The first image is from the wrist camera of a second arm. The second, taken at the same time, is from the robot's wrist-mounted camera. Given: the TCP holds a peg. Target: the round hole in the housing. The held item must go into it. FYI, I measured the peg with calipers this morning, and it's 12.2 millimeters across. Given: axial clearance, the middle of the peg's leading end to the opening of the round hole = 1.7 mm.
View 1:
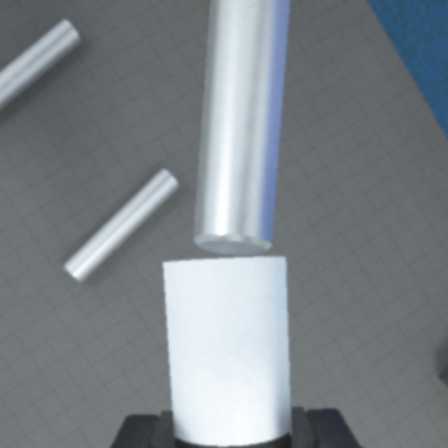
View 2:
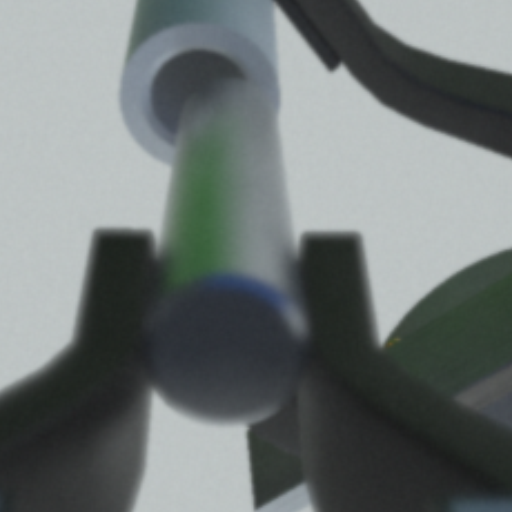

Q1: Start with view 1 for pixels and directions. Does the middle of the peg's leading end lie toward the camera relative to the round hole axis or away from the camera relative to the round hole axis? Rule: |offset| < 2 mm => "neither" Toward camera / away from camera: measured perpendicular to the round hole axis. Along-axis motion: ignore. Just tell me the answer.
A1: Toward
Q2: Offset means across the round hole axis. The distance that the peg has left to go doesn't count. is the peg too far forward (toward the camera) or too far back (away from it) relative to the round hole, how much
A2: too far forward, 4.3 mm
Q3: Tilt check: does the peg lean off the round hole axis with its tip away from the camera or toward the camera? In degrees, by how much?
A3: Toward, 9°
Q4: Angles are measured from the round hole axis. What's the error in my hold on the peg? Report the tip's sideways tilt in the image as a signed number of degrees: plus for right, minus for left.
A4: -7°
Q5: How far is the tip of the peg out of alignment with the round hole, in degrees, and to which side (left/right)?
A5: 7 degrees, left
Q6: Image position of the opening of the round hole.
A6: [224, 260]
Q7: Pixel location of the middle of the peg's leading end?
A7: [232, 248]
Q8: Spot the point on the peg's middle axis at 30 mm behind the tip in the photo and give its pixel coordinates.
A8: [246, 55]
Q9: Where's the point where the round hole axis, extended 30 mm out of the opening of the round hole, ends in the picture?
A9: [215, 63]
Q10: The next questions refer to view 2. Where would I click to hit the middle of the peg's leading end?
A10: [229, 125]
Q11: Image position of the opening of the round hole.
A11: [199, 99]
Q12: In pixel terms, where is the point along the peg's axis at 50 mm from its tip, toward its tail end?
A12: [227, 261]
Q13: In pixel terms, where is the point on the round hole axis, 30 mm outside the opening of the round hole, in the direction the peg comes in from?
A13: [192, 217]
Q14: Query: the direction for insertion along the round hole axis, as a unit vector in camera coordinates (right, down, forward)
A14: [0.01, -0.52, 0.86]
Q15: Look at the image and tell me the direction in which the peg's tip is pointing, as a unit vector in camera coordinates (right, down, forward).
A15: [0.01, -0.34, 0.94]
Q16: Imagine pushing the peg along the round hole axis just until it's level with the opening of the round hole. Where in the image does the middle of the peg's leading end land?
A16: [229, 119]
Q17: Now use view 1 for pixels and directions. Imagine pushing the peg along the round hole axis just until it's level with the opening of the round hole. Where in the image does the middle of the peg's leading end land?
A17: [232, 259]
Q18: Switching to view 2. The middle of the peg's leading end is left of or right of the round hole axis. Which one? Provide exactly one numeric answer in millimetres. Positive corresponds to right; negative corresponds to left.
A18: 3.7
